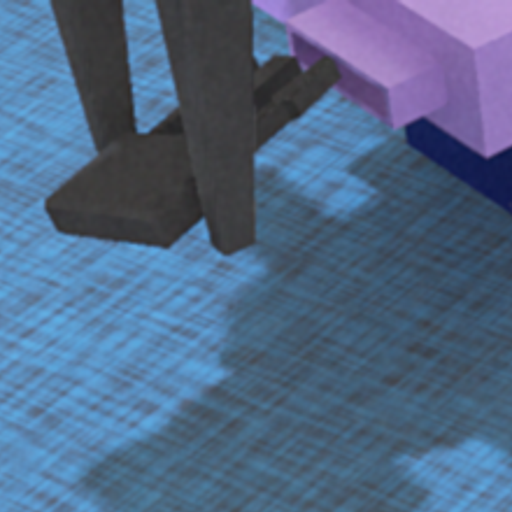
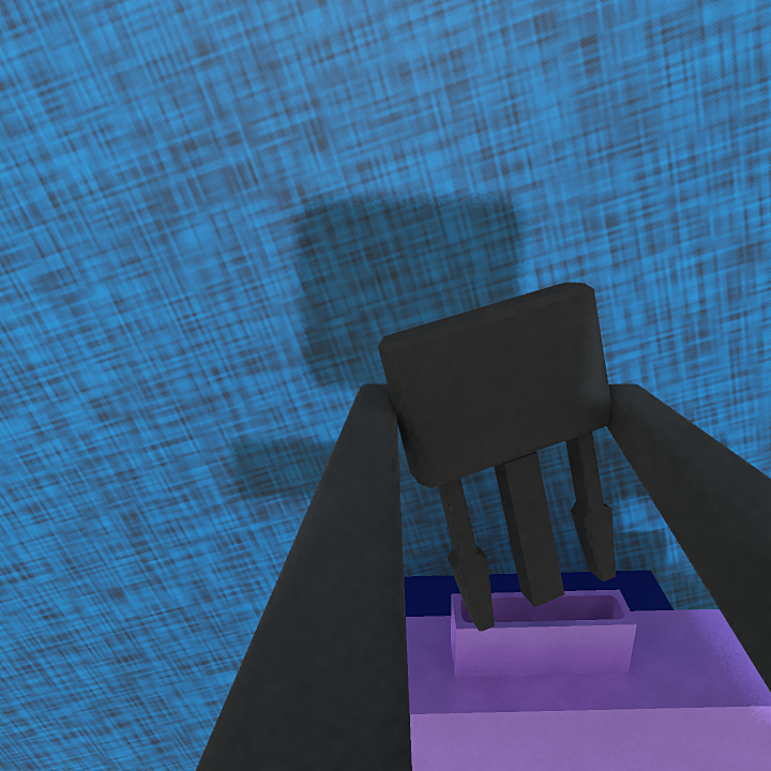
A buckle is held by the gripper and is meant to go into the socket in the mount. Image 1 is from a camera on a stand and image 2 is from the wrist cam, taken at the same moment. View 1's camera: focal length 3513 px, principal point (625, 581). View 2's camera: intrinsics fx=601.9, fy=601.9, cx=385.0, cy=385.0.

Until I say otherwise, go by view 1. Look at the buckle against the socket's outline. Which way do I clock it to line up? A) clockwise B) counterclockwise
A
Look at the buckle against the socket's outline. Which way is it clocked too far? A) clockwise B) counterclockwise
B
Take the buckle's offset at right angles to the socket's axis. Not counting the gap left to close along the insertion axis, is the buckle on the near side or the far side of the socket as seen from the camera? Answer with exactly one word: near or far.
near
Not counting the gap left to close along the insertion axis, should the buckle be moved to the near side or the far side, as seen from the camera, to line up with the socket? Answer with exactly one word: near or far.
far
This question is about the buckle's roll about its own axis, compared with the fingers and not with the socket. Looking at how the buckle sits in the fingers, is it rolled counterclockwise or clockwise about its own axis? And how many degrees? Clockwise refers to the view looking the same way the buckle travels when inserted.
Counterclockwise, 15.1°
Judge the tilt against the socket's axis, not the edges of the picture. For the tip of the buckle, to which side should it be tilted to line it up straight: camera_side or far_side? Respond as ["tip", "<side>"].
["tip", "camera_side"]
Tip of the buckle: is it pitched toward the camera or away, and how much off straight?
Away, 5.5°
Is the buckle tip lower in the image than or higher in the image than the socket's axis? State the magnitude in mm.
Higher, 4.7 mm
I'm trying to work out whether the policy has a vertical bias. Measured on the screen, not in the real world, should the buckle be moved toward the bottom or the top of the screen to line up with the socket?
Bottom
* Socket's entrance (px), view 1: (338, 74)
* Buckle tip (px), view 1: (292, 64)
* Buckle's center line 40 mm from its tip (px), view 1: (122, 209)
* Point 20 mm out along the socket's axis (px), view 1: (237, 122)
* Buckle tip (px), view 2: (543, 596)
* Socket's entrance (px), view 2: (540, 608)
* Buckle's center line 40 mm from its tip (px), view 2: (491, 343)
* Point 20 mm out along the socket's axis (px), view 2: (549, 509)
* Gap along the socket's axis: 9.5 mm
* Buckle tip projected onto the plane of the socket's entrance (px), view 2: (538, 642)
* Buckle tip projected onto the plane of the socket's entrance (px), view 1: (340, 41)
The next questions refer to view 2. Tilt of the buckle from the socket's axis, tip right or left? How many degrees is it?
Right, 13.8°
